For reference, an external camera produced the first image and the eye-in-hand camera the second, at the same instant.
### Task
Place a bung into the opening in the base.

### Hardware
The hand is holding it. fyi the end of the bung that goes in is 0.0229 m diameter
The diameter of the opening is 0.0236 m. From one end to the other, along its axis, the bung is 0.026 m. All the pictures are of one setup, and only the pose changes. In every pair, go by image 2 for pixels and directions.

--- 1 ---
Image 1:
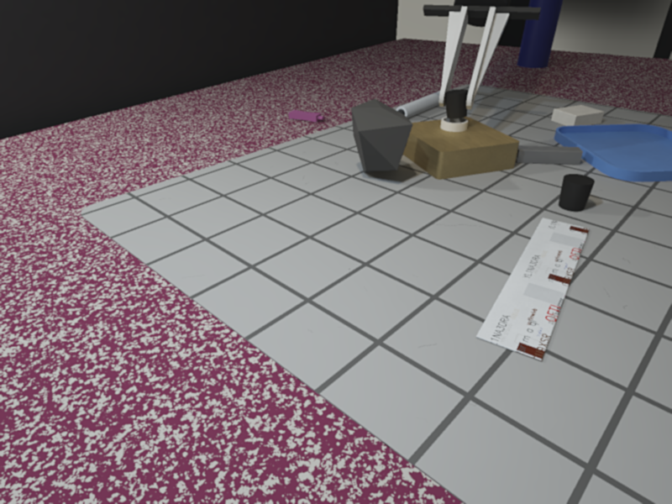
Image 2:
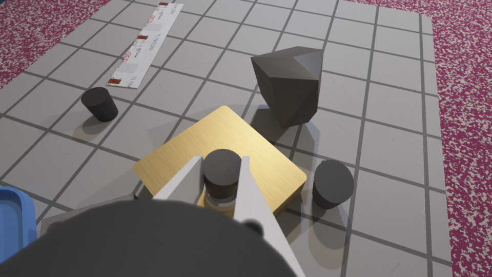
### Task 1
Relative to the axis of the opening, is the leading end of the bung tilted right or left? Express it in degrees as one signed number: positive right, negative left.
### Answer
-8.4
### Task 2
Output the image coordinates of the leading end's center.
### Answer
[220, 184]
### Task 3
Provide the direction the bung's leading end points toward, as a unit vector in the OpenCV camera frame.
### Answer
[-0.15, 0.56, 0.82]

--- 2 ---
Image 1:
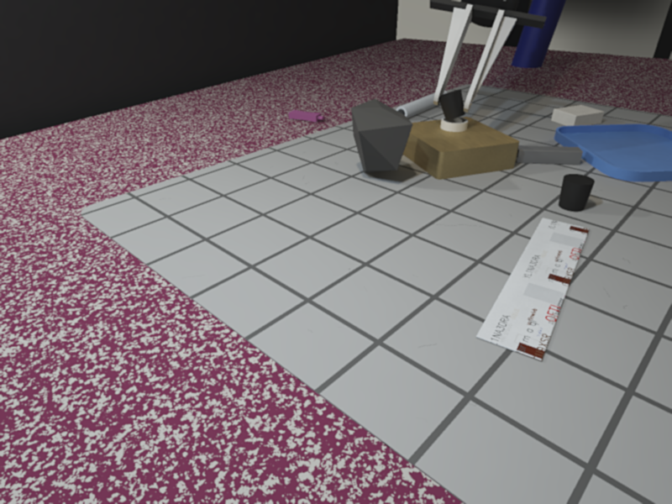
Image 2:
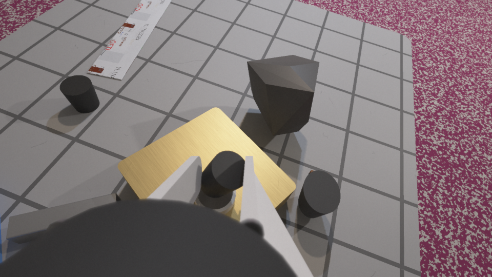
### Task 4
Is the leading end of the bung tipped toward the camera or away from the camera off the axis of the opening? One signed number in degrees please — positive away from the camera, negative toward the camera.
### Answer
4.6
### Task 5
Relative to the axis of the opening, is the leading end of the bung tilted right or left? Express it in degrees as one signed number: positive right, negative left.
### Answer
-21.7
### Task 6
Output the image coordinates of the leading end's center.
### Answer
[214, 182]
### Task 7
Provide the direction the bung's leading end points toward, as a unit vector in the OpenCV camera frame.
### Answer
[-0.49, 0.43, 0.76]

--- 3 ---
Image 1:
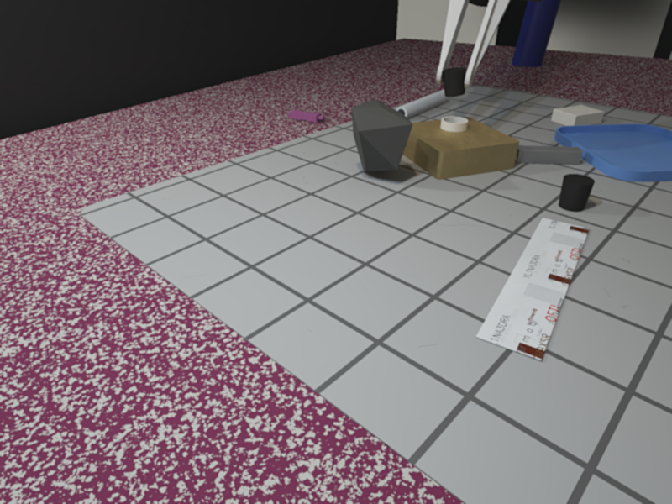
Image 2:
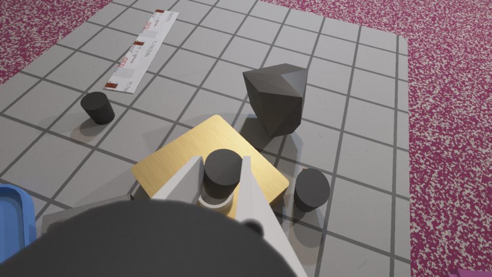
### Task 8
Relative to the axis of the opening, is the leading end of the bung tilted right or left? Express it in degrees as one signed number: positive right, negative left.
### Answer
-9.9
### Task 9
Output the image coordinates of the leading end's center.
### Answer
[219, 184]
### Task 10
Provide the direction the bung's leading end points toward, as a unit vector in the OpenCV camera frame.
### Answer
[-0.24, 0.56, 0.80]
